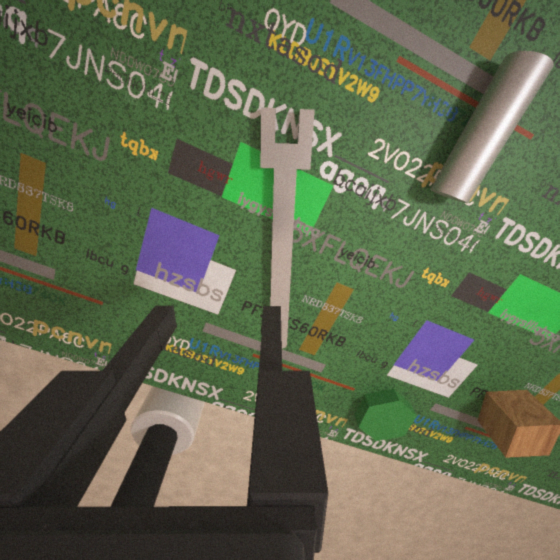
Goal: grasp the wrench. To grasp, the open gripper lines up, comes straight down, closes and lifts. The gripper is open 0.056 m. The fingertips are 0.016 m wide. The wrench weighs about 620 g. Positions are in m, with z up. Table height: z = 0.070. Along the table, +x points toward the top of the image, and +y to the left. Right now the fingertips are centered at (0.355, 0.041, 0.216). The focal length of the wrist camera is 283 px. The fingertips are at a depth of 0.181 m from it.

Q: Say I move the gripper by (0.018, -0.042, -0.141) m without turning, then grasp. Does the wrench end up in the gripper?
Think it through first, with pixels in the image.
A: Open fingertips: (255, 233) and (307, 233)
Their height above the table: 0.005 m
Way in: clear.
The fingers overlap it by 0.008 m from their tips.
Width at the pads: 0.021 m
Once gripped, the pads press on it head-on.
Weight: about 620 g
Center of mass: (282, 236), 0.003 m horizontally from the middle of where it's gripped
The pads can hold that.
Answer: Yes
